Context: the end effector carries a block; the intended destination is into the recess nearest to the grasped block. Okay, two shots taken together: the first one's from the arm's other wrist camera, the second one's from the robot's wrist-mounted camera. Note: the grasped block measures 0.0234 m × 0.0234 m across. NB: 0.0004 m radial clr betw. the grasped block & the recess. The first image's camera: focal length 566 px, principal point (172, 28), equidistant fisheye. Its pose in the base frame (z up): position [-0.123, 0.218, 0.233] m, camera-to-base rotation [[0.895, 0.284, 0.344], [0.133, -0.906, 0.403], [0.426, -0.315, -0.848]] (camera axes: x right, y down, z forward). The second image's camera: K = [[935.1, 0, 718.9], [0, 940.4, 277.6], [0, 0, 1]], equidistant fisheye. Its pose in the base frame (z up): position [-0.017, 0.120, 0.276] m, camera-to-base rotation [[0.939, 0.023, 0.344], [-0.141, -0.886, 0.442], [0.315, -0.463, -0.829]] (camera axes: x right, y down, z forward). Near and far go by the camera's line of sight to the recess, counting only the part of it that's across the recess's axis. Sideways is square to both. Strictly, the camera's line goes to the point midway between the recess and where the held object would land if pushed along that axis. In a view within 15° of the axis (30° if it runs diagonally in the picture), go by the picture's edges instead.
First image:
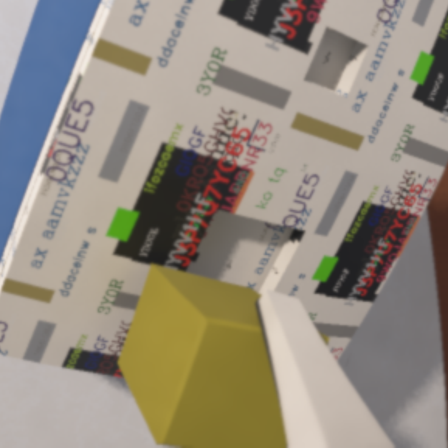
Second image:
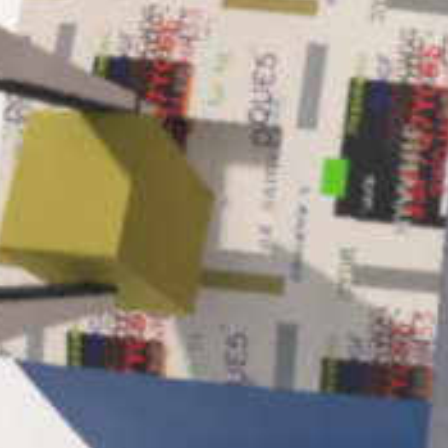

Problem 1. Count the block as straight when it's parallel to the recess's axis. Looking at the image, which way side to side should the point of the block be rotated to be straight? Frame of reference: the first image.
Right
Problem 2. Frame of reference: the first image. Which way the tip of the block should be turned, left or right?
It should be turned to the right.
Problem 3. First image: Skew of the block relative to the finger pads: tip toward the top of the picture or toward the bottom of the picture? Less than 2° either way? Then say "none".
down
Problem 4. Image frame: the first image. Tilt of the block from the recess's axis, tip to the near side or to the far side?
far side
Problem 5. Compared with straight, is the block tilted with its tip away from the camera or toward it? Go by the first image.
It's tilted with its tip away from the camera.
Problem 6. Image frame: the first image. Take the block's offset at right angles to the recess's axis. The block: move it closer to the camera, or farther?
Closer
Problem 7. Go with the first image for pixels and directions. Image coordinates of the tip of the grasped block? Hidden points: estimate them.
(184, 325)
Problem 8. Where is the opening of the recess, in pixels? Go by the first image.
(240, 266)
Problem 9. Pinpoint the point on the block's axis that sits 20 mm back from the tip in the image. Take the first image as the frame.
(215, 359)
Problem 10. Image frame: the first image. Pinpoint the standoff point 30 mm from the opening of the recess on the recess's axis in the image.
(298, 348)
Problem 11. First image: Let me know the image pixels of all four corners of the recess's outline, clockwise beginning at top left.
(216, 209), (305, 230), (260, 314), (171, 299)
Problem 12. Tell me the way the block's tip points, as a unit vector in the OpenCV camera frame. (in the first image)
[-0.26, 0.16, 0.95]
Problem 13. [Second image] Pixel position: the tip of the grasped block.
(148, 250)
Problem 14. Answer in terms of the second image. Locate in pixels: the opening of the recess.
(216, 183)
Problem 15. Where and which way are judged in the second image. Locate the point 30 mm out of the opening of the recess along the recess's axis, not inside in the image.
(176, 174)
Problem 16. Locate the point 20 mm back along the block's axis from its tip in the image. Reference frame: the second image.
(107, 214)
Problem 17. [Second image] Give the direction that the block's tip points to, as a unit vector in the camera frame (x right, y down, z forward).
[-0.21, 0.27, 0.94]
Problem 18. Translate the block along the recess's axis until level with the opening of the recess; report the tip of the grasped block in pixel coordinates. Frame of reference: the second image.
(159, 249)
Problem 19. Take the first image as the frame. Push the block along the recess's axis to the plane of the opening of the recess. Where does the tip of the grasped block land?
(175, 305)
